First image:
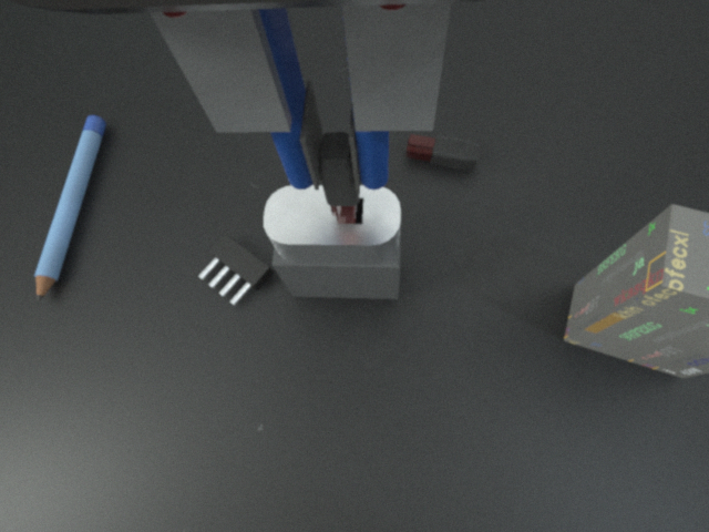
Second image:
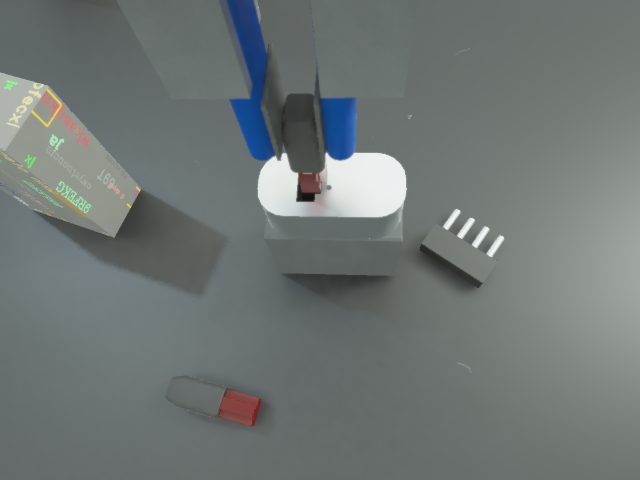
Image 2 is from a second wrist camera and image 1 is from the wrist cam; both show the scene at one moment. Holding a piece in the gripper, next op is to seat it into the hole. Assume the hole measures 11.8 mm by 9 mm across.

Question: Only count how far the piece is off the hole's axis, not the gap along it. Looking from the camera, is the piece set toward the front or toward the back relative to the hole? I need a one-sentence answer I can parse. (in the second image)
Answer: It is set toward the back.
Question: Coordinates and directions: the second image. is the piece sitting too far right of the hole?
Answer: yes
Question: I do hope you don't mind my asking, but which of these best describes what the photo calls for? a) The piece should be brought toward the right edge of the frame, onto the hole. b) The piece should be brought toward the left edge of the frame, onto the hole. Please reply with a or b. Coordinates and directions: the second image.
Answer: b
